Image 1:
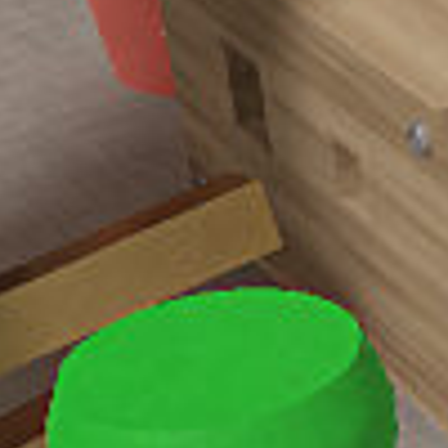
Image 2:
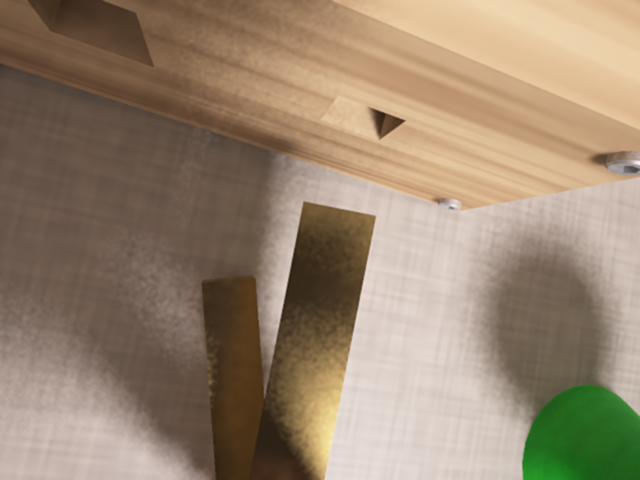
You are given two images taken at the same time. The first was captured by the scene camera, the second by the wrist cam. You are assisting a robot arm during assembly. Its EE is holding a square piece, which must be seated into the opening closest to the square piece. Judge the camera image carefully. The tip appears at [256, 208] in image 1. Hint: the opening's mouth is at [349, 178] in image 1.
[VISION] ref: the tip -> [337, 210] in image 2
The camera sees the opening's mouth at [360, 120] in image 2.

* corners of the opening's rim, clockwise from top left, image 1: [329, 133], [359, 156], [370, 224], [341, 200]
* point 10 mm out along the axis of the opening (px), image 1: [279, 200]
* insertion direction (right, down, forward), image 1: [0.88, -0.30, 0.37]
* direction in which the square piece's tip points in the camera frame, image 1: [0.83, -0.40, 0.39]
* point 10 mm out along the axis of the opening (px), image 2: [343, 188]
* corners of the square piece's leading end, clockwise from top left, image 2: [303, 201], [376, 215], [366, 218], [304, 206]
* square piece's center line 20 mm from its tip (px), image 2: [309, 354]
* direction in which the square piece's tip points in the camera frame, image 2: [0.19, -0.98, 0.00]
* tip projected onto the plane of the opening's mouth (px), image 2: [360, 120]
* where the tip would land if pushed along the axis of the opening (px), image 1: [350, 179]
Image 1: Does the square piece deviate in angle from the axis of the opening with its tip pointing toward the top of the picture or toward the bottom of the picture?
up
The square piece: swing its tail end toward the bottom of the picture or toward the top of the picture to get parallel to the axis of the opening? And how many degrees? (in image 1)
up, 6 degrees
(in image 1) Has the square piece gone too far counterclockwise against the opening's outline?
Yes
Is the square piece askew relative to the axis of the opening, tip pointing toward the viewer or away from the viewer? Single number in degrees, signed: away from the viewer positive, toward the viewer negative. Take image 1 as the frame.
2
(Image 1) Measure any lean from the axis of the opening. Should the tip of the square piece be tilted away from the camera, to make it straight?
No
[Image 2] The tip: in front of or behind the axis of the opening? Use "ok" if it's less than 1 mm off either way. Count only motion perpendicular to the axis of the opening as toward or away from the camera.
ok
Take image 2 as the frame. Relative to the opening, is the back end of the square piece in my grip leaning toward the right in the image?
Yes
